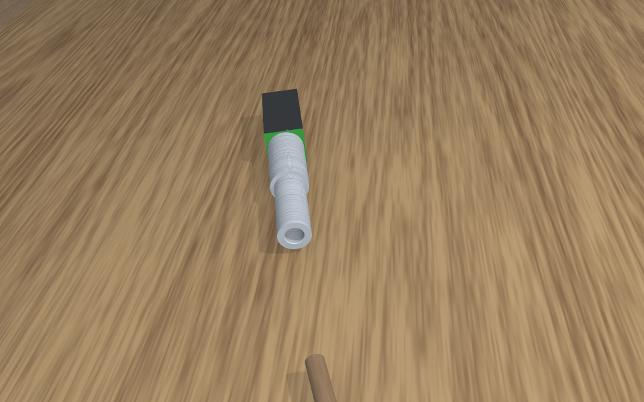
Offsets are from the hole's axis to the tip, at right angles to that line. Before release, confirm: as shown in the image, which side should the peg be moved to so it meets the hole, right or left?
Left
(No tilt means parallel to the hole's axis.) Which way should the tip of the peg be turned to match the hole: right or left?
Right
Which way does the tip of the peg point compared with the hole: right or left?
Left
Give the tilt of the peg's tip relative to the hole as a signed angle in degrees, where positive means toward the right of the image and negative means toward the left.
-6.8°
